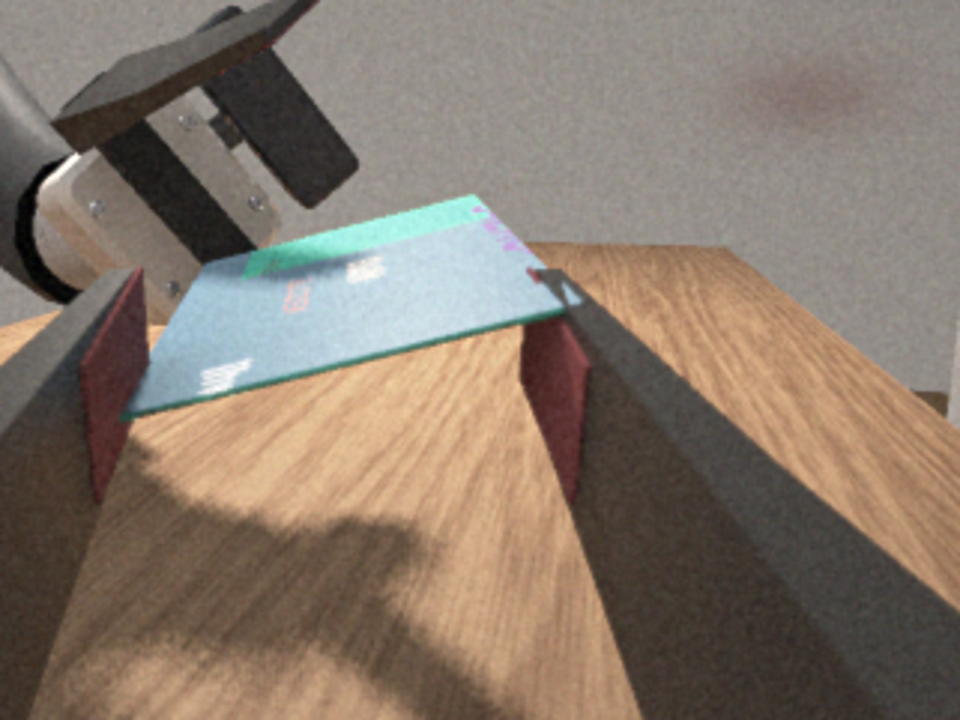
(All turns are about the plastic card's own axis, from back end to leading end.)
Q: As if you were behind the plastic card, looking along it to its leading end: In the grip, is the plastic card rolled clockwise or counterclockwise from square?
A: Counterclockwise
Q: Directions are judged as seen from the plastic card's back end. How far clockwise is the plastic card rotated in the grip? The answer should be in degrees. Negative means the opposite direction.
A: -14
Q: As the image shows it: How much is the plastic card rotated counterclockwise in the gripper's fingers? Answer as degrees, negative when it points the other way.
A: 14
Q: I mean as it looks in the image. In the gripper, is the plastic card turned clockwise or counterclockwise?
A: Counterclockwise
